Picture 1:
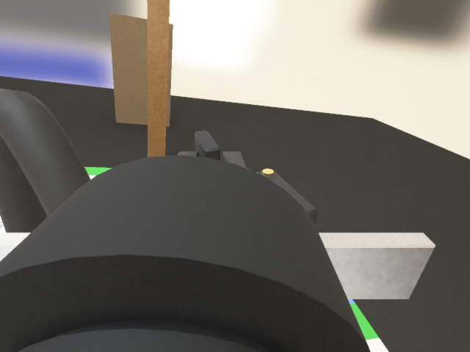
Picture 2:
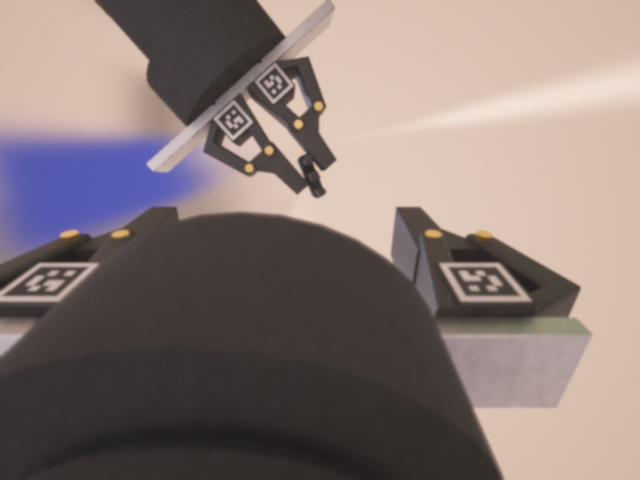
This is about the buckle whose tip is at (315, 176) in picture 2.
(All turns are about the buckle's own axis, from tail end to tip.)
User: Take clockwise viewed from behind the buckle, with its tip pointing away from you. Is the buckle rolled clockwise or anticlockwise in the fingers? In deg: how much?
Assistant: Anticlockwise, 18.1 degrees

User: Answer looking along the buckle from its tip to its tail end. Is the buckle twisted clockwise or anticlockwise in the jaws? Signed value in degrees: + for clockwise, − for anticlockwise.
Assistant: 18.1

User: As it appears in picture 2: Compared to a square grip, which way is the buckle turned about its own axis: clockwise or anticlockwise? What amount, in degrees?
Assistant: Clockwise, 18.1 degrees
